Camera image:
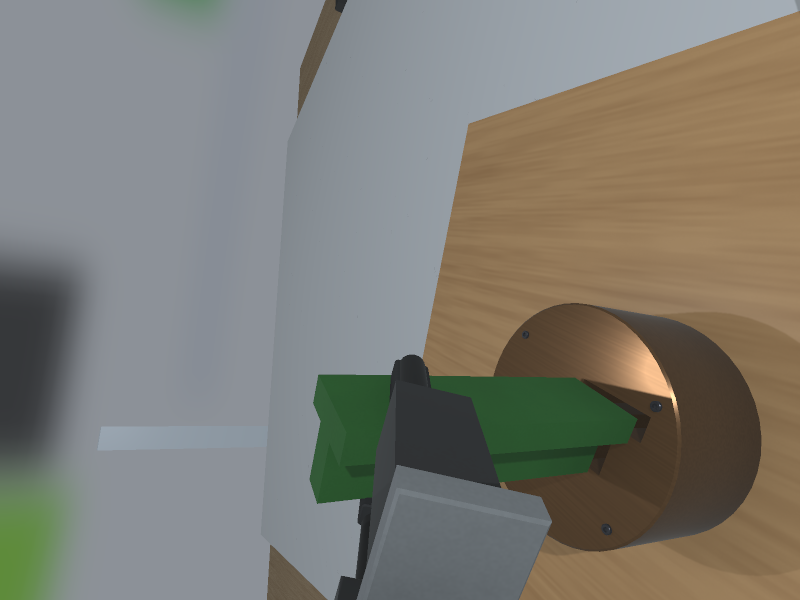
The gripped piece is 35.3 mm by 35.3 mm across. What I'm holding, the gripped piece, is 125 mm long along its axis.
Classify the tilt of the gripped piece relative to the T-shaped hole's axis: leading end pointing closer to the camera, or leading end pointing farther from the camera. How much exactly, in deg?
closer, 1 deg

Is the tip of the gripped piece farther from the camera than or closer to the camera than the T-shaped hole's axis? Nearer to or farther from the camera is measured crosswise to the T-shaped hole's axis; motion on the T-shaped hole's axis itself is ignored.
farther

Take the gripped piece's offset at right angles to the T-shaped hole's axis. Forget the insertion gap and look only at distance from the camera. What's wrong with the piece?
Too far from the camera.

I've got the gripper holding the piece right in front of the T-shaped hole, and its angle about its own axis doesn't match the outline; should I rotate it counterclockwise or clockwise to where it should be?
Rotate it 3° counterclockwise.

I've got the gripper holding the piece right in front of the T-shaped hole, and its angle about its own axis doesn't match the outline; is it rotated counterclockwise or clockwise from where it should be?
It's rotated 3° clockwise from where it should be.

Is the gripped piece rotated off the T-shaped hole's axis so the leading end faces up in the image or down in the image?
up

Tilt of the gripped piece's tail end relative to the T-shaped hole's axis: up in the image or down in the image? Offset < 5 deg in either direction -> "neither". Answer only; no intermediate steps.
neither

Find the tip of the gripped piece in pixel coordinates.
(590, 431)

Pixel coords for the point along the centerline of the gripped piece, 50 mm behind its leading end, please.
(502, 436)

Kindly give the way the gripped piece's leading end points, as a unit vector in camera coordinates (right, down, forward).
[0.90, 0.08, 0.44]

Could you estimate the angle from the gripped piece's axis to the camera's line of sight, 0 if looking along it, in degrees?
42 deg

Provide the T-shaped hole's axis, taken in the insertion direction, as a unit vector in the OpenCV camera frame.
[0.89, 0.12, 0.45]

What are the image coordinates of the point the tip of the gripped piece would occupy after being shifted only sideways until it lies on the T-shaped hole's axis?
(598, 432)

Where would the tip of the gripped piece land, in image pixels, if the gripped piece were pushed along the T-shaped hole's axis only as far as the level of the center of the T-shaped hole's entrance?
(593, 431)
